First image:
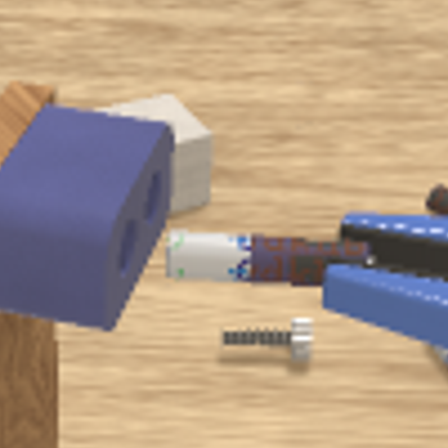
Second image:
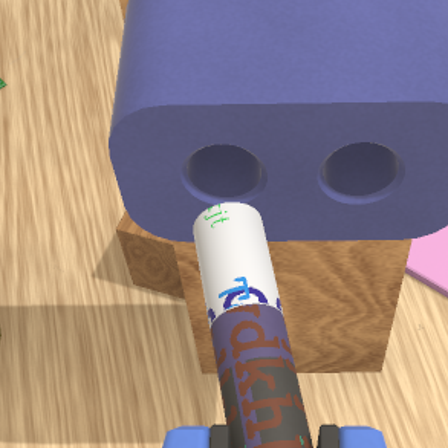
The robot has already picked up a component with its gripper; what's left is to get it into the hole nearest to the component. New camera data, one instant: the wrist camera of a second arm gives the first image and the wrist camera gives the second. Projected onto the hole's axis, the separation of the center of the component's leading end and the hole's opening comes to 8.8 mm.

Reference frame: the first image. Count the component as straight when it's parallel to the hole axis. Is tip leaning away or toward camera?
toward

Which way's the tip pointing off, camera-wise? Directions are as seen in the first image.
Toward the camera.

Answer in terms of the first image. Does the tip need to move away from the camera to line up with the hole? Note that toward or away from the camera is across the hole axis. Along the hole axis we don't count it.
No

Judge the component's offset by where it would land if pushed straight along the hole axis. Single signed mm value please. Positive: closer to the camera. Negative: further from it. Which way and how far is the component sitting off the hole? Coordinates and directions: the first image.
-1.0

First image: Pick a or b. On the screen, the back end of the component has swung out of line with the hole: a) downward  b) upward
b
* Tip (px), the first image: (167, 254)
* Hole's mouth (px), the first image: (127, 246)
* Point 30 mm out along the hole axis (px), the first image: (261, 269)
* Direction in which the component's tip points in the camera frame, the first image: [-0.99, -0.05, 0.14]
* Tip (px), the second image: (227, 224)
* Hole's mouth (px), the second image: (224, 176)
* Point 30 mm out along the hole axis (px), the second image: (217, 343)
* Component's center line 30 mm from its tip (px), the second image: (262, 398)
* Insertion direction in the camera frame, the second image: [0.00, -0.89, 0.45]
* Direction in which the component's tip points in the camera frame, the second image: [-0.18, -0.88, 0.45]
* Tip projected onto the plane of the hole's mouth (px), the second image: (228, 179)
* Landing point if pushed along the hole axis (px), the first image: (128, 247)
